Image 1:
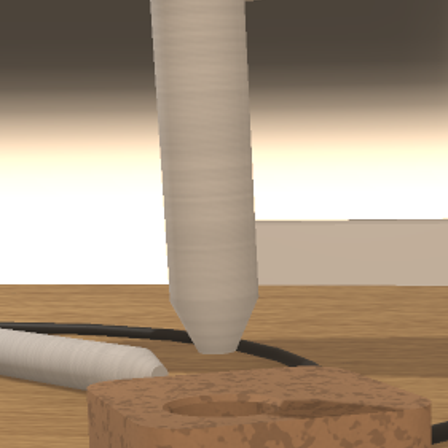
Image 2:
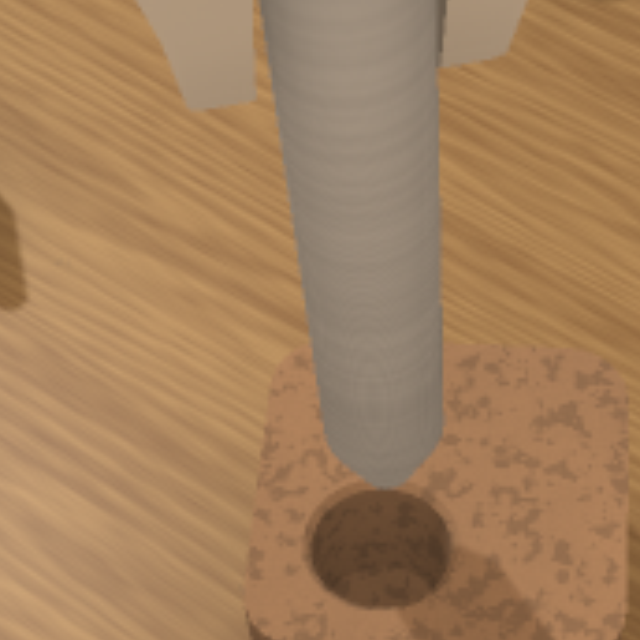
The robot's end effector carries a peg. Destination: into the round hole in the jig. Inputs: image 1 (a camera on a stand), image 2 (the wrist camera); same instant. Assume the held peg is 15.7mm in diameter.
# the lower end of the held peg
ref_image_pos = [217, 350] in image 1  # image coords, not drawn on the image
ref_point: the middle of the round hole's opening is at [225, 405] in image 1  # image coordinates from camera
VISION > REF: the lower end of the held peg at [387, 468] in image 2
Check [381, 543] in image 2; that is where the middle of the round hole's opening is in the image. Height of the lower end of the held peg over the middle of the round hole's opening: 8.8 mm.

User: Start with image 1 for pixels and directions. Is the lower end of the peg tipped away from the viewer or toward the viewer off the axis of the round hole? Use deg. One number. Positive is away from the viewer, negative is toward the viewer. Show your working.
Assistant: If it were straight, the peg would be seen about 82° from end-on
It's seen about 79° from end-on
Its tail end leans 82 - 79 = 3° toward the viewer, so its lower end points away from the viewer
Final answer: 3
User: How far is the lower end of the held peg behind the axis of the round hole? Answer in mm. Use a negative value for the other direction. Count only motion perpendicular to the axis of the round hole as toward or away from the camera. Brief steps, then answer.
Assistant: Image 1: lower end at [217, 350], round hole at [225, 405]
Image 2: lower end at [387, 468], round hole at [381, 543]
Let g be the gap along the axis, d the offset away from image 1's camera, and s the offset to the right in image 1
s ≈ -1.3 mm
In image 1 it looks 9.7 mm out along the axis: 0.98 g + 0.18 d = 9.7
In image 2 it looks 9.8 mm out along the axis: 0.58 g + 0.75 d - 0.32 s = 9.8
Solving: g = 8.9 mm, d = 5.7 mm
Final answer: 5.7
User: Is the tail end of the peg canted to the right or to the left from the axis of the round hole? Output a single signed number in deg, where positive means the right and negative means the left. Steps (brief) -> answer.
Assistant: Lower end at [217, 350]
50 mm back along its center line: [200, 59]
If it were straight, that would be at [209, 60]
The difference has a component of 8.7 px to the left
At about 5.92 px/mm, that's 8.7 / 5.92 = 1.5 mm
Its tail end leans asin(1.5 / 50) = 2° that way, so its lower end points to the right
Final answer: -2
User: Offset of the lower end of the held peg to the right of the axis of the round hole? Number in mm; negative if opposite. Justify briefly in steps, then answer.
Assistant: Lower end at [217, 350], round hole at [225, 405]
Gap along the axis ≈ 8.8 mm
Pushed straight in, it lands at [218, 399]
Its miss has a component of 7.1 px to the left
Scale that way ≈ 5.65 px/mm
Offset = 7.1 / 5.65 = 1.3 mm
Final answer: -1.3
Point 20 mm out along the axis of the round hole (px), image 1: [222, 291]
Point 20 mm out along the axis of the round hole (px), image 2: [379, 449]
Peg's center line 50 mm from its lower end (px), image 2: [361, 163]
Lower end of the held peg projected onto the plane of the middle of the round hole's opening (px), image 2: [387, 508]
